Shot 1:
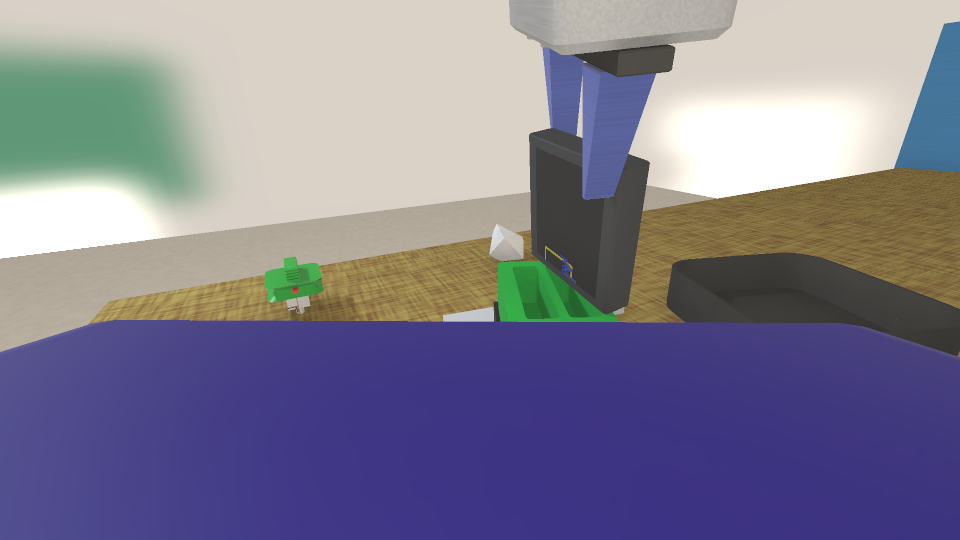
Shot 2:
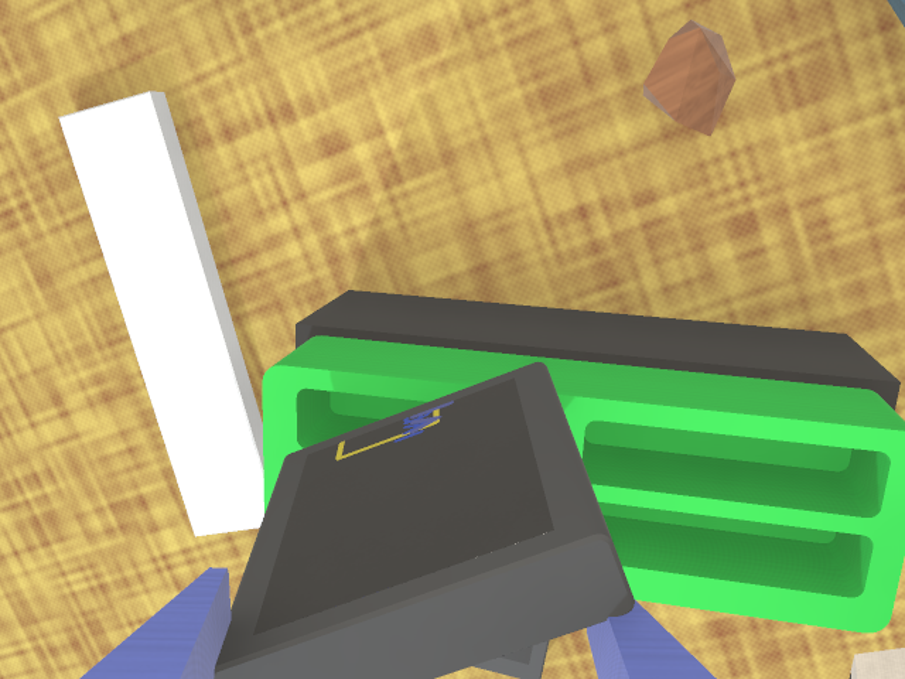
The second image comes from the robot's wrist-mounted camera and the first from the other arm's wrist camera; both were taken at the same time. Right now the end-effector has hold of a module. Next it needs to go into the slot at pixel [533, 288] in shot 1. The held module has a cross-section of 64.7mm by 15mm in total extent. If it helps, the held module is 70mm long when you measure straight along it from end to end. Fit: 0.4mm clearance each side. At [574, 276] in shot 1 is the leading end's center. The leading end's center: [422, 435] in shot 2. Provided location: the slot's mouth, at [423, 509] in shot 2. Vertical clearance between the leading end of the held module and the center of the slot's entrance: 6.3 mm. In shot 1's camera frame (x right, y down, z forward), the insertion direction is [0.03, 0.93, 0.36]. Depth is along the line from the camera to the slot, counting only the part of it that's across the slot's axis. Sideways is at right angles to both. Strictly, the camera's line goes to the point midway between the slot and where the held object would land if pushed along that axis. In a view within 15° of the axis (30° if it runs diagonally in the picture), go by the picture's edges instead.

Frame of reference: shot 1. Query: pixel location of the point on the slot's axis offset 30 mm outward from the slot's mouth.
[534, 235]

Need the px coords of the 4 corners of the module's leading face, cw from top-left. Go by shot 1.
[531, 254], [551, 247], [628, 304], [605, 315]

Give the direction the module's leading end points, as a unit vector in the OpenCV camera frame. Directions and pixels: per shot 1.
[0.09, 0.83, 0.55]

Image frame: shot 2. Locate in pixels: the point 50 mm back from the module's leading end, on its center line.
[420, 563]

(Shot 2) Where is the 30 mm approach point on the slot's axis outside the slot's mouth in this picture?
[392, 573]

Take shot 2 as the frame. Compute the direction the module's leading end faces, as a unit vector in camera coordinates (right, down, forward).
[-0.03, -0.33, 0.94]

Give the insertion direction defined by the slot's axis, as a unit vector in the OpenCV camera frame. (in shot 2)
[0.18, -0.25, 0.95]

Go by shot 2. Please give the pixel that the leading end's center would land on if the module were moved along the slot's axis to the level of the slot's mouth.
[428, 425]

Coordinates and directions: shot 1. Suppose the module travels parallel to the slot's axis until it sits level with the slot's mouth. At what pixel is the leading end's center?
[574, 287]

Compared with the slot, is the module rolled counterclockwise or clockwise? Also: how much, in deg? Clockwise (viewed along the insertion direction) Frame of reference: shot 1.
counterclockwise, 23.9°

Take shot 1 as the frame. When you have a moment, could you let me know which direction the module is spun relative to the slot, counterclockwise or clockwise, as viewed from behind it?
Counterclockwise

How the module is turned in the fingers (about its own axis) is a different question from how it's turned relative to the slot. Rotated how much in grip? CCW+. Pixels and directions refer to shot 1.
+24.0°

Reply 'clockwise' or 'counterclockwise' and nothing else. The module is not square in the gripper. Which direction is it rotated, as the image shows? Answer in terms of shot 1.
counterclockwise

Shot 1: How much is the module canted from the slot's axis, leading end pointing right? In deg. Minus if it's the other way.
+1.3

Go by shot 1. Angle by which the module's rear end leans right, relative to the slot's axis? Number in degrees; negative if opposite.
-1.3

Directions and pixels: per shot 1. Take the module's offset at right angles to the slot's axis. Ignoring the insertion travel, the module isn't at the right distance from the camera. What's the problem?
It's too far from the camera.

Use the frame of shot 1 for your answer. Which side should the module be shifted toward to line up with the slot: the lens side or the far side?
the lens side

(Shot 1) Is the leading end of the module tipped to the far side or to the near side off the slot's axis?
far side
